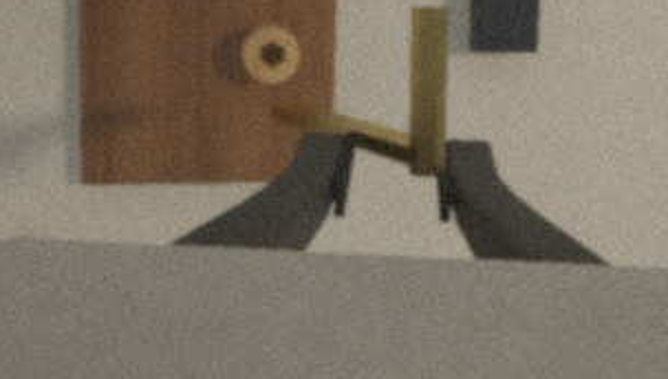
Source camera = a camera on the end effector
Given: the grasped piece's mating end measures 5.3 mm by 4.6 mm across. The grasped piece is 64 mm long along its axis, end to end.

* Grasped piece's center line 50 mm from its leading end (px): [392, 145]
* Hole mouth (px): [271, 55]
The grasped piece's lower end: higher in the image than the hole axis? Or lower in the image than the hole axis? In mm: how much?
Lower, 8 mm
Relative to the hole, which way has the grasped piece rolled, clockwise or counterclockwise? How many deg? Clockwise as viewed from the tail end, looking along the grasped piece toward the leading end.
0.0 degrees
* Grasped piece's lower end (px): [282, 111]
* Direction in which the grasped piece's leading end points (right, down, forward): [-0.45, -0.09, 0.89]
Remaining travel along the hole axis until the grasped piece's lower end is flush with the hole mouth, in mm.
Can't tell exactly when looking along the axis: about 5 to 28 mm. A side view would help.
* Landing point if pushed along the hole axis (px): [272, 90]
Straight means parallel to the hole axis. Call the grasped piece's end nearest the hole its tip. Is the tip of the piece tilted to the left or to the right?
The tip is tilted to the left.
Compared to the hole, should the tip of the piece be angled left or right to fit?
Right.
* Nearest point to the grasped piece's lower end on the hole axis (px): [282, 72]
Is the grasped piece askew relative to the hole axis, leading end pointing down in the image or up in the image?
Down
